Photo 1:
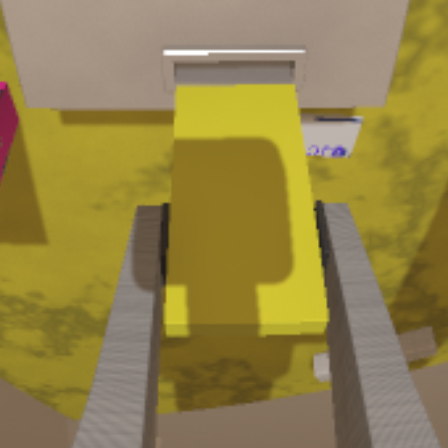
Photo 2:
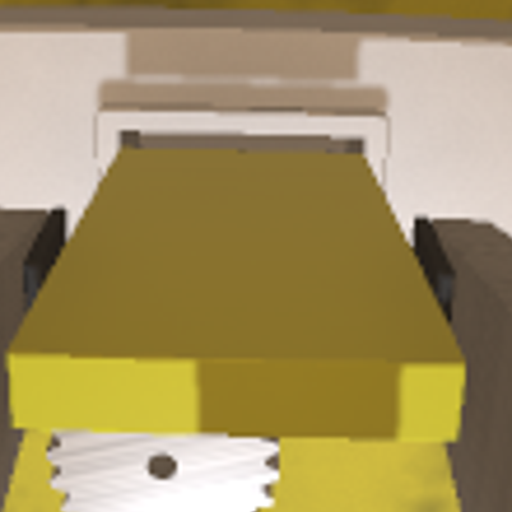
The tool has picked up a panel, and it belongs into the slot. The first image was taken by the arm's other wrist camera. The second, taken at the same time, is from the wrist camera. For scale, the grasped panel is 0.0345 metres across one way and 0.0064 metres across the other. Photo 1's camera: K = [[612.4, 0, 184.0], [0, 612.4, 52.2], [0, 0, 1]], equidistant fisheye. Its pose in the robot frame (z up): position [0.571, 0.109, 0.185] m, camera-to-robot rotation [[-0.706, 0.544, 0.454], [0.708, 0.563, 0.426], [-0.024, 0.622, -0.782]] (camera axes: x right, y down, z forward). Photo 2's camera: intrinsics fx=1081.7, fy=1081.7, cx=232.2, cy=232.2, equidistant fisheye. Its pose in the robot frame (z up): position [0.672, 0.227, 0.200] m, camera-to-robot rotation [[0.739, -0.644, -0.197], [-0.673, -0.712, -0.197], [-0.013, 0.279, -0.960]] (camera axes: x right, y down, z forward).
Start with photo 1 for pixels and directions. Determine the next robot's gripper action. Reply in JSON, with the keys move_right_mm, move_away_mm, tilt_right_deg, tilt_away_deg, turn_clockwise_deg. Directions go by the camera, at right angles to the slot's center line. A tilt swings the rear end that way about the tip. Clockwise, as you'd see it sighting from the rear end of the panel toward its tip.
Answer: {"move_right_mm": 0.0, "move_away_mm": -0.5, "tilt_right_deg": 0, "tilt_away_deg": 0, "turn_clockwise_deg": 0}
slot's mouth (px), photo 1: x=234, y=72
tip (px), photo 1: x=235, y=92
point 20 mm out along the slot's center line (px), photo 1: x=236, y=118
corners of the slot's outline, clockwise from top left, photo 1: x=173, y=61, x=295, y=60, x=292, y=82, x=174, y=83
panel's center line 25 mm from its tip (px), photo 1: x=238, y=156
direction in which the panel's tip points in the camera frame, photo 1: [0.02, -0.62, 0.78]
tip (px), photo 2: x=241, y=172
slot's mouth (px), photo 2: x=241, y=162
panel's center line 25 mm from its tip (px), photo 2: x=240, y=219
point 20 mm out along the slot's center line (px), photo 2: x=240, y=195
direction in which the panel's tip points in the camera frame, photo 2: [0.01, -0.28, 0.96]
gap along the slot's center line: 8.7 mm
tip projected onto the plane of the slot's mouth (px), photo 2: x=241, y=159
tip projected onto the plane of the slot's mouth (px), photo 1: x=234, y=73
